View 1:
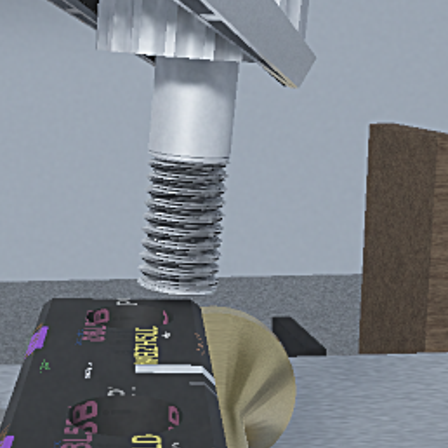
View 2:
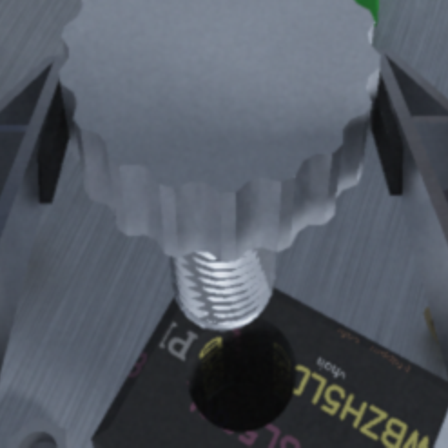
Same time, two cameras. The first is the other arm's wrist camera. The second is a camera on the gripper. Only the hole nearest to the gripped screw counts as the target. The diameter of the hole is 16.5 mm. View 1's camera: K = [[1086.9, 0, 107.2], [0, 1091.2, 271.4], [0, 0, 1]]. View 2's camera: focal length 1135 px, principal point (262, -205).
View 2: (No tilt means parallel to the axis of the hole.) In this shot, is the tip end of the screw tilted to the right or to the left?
It's tilted to the left.
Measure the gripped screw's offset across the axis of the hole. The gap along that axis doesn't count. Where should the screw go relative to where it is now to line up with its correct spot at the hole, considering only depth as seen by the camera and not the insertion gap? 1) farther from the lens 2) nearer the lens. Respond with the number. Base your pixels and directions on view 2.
2
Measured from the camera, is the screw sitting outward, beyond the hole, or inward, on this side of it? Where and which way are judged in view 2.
Outward
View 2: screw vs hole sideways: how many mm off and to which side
2.0 mm, left
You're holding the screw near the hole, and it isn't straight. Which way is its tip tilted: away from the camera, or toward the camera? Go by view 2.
toward
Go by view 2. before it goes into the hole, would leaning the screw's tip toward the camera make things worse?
yes
